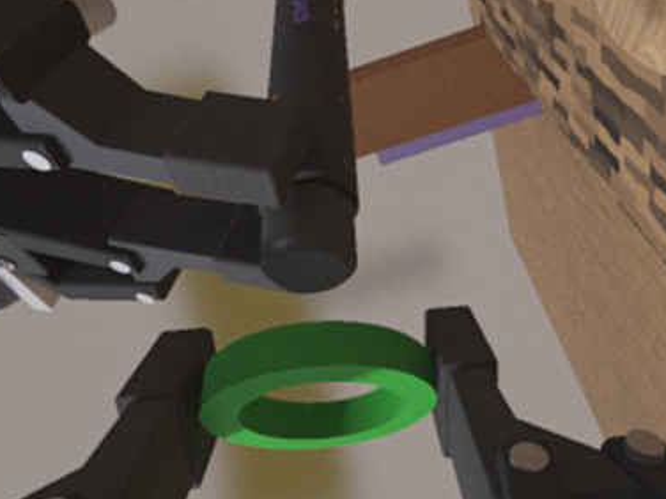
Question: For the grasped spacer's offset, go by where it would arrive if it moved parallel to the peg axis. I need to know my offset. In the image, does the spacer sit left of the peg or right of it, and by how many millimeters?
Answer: Right of it, 2.4 mm

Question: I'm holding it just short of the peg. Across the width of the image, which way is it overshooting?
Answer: To the right.

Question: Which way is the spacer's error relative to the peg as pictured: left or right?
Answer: Right

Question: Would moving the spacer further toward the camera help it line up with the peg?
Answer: Yes

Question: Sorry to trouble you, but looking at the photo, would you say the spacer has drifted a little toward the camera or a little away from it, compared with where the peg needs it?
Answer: away

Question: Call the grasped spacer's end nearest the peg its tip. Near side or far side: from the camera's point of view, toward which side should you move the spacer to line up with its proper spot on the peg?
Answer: Near side
